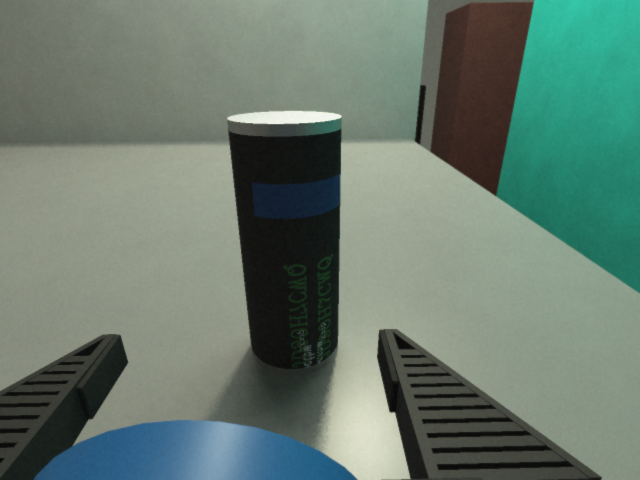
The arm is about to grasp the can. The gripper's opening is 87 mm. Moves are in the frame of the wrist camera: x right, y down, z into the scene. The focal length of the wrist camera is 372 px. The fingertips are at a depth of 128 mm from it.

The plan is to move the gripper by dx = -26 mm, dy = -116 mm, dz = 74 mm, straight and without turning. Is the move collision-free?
No.

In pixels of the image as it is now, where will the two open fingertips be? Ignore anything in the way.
[147, 94] and [308, 93]
